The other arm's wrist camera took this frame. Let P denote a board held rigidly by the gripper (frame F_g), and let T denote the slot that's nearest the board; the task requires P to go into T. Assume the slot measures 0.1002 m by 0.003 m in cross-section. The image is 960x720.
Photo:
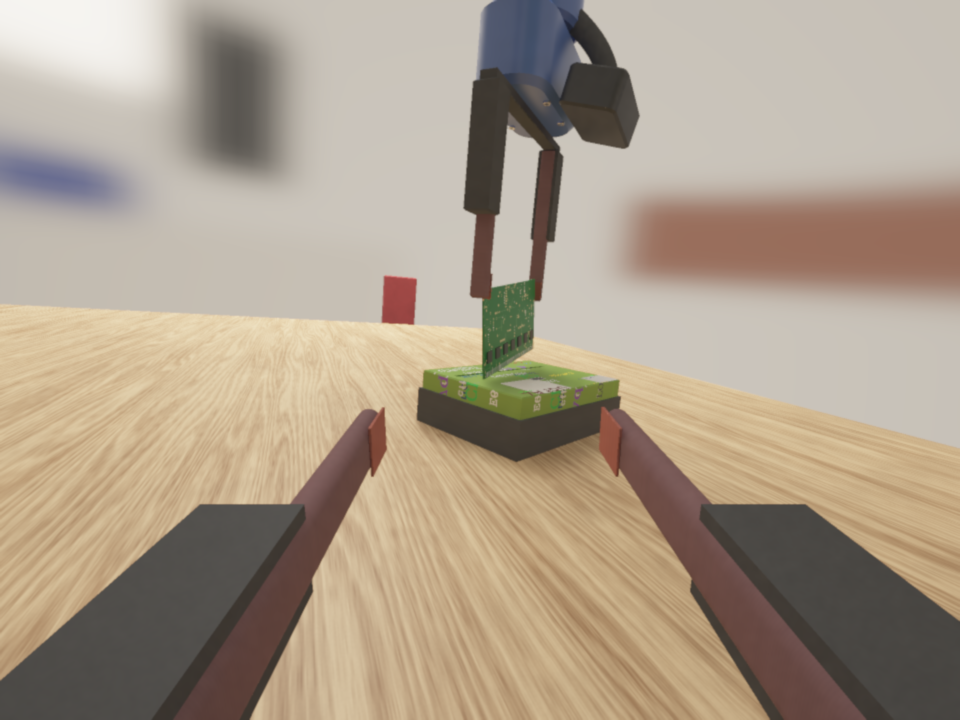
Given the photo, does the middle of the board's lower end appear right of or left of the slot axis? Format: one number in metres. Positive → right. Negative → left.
+0.0048
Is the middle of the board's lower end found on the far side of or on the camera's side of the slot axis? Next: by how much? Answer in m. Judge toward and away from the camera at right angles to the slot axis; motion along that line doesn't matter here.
Hard to tell from this view: somewhere between 0.0110 m to the camera's side and 0.0080 m to the far side. A closer look or another angle would help.
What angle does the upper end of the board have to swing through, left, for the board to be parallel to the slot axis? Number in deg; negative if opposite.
-4.8
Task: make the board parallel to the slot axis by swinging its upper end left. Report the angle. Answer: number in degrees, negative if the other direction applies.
-4.8
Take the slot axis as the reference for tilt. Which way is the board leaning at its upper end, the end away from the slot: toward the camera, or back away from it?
Toward the camera
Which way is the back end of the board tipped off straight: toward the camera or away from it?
The back end is tipped toward the camera.
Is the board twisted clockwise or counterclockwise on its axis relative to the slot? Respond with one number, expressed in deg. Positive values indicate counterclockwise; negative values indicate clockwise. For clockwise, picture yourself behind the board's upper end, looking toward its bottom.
+18.4
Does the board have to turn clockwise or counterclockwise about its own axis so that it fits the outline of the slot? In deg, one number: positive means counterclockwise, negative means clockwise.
-18.4
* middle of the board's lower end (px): (511, 362)
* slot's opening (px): (504, 370)
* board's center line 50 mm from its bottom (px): (511, 295)
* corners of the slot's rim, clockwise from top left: (455, 375), (540, 366), (543, 366), (458, 376)
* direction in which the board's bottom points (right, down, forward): [0.01, 0.97, 0.25]
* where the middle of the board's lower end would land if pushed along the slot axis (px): (510, 371)
